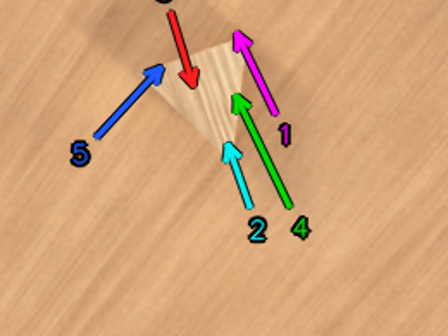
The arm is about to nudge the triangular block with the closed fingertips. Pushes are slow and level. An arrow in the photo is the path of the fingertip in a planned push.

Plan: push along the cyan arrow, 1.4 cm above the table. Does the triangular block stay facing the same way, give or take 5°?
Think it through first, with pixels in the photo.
The push goes from (249, 206) to (227, 145).
In the photo, it goes mostly up.
The center of mass is at (208, 89).
The push's line passes through the center of mass.
Pushing up, through the center of mass, slides it with almost no turn.
Answer: Yes.
